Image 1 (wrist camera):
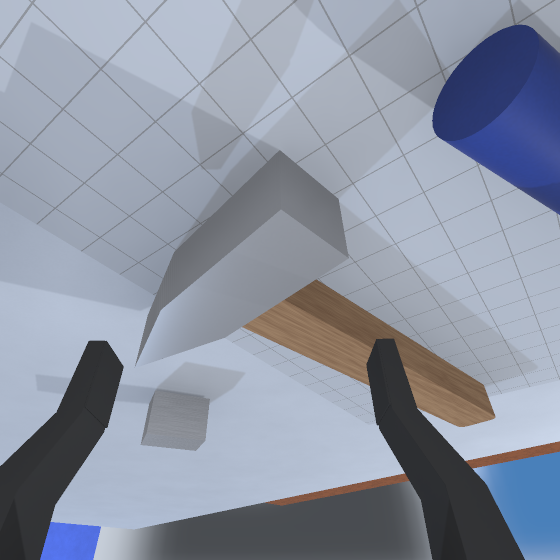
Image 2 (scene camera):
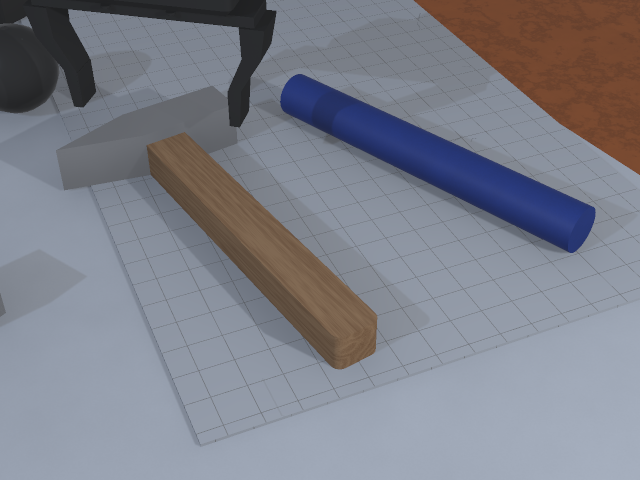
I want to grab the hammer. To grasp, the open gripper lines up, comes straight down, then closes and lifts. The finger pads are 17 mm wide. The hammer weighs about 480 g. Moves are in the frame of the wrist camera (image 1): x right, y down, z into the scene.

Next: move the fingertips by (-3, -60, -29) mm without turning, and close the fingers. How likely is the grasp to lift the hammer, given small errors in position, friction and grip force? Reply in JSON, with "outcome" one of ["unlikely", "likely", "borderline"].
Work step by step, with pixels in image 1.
Open fingertips: (52, 137) and (384, 137)
Their height above the table: 10 mm
Way in: clear.
Between the pads: nothing. They close 1 mm to the side of it.
Answer: {"outcome": "unlikely"}
